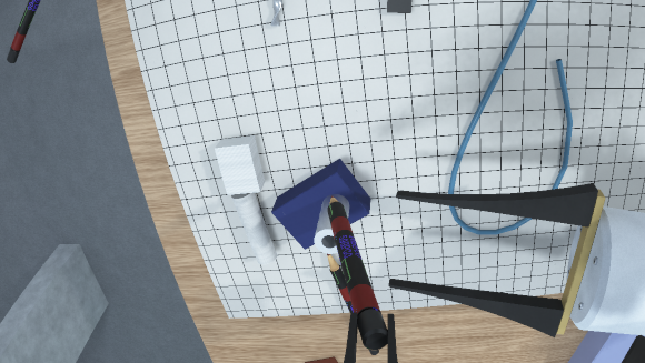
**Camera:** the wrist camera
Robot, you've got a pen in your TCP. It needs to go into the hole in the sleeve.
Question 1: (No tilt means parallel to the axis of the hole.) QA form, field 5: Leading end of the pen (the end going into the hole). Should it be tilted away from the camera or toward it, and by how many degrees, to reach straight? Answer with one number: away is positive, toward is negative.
-12°
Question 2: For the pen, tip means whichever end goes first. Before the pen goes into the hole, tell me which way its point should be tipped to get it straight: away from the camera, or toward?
Toward
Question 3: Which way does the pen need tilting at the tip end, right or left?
Right
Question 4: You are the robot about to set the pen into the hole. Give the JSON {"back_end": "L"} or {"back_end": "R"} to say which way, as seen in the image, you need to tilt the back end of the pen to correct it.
{"back_end": "L"}
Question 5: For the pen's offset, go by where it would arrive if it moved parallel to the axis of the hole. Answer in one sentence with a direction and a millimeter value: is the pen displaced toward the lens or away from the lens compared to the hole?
It is displaced 36.8 mm toward the lens.
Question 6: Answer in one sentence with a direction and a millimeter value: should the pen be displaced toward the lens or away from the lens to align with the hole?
It should be displaced 36.8 mm away from the lens.
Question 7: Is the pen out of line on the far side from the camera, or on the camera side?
On the camera side, 36.8 mm.
